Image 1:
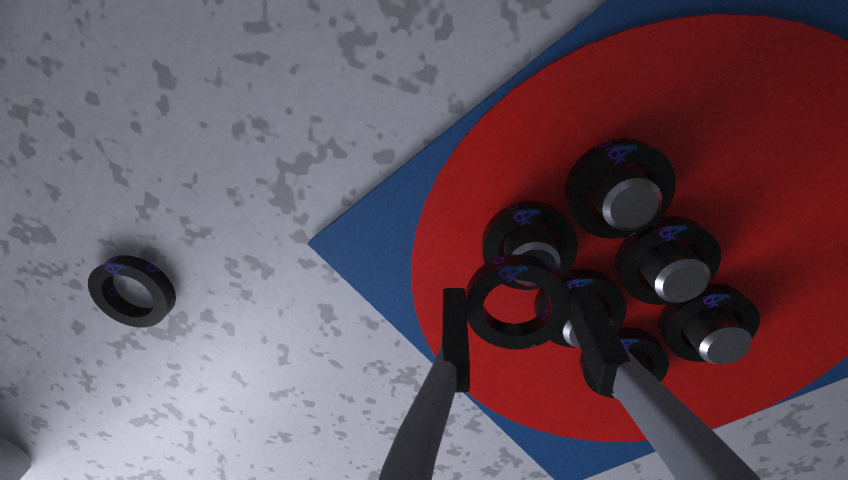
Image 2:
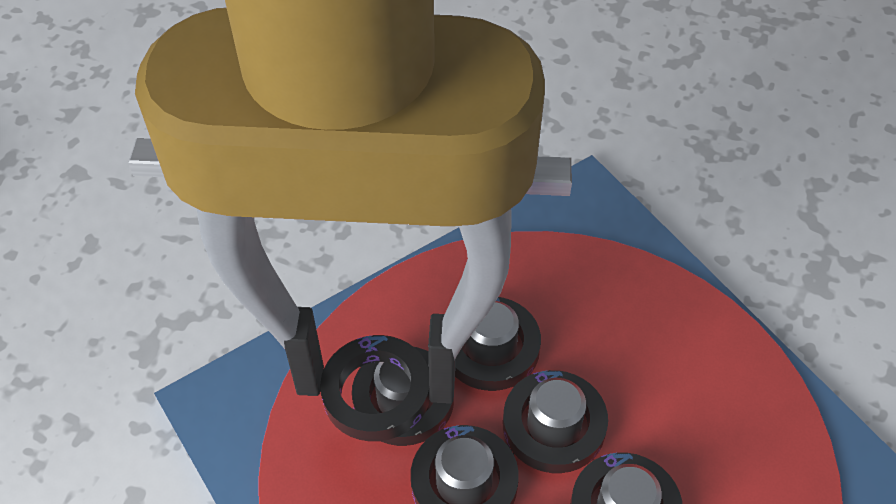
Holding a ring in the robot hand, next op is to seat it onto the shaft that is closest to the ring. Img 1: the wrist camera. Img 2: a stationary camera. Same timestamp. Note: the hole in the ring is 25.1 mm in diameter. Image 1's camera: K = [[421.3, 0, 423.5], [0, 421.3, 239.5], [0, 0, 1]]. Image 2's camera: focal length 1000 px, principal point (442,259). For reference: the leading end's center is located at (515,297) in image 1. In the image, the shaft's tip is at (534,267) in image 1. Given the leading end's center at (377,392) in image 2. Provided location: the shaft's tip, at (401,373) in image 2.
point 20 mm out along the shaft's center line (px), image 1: (544,298)
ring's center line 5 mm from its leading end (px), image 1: (516,304)
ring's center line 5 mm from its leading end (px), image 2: (375,385)
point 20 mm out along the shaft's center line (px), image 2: (398,345)
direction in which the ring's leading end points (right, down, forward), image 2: [0.04, 0.60, 0.80]
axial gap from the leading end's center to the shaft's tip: 4.5 mm
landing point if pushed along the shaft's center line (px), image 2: (377,398)
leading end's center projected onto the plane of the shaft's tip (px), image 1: (513,290)

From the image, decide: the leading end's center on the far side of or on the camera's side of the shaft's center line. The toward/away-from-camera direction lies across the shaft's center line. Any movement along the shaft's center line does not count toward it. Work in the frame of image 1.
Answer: far side

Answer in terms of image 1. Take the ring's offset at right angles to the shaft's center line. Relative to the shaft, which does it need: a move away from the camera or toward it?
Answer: toward

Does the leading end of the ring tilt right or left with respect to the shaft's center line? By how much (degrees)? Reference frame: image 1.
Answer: right, 1 degree
